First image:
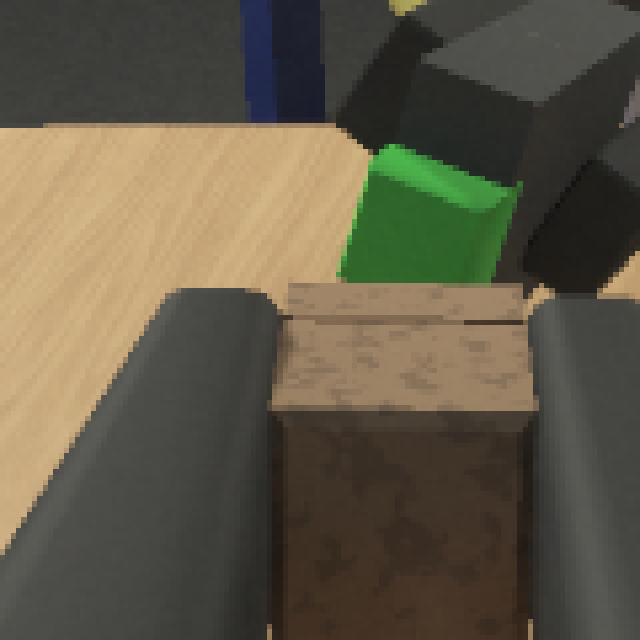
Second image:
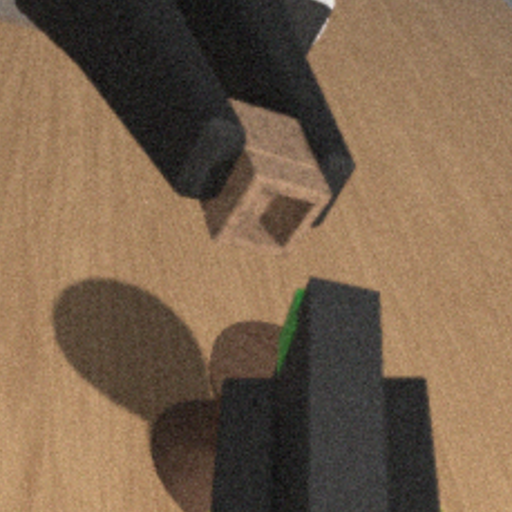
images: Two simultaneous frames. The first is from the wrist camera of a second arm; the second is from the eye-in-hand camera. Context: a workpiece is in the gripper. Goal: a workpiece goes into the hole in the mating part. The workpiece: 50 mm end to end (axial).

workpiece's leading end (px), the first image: [408, 246]
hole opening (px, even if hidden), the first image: [403, 390]
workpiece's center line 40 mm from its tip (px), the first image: [547, 134]
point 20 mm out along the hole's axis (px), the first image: [405, 292]
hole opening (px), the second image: [272, 219]
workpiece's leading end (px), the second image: [319, 316]
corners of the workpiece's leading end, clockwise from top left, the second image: [298, 288], [358, 301], [339, 342], [282, 330]
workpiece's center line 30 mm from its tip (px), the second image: [320, 469]
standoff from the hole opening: 24.7 mm
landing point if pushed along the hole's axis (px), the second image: [277, 210]
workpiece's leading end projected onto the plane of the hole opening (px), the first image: [406, 360]

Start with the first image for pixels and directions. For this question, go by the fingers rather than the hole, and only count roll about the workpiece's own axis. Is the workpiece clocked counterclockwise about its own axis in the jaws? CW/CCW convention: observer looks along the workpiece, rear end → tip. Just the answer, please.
no

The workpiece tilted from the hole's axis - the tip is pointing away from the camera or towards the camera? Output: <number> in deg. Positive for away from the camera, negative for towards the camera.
-3

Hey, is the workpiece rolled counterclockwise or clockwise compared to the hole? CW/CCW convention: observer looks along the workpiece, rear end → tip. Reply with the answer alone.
counterclockwise

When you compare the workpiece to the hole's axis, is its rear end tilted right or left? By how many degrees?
right, 19°

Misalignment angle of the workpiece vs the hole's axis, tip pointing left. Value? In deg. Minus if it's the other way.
+19

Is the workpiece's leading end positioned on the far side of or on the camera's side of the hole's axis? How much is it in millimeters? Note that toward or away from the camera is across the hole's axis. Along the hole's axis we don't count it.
camera's side, 2.2 mm
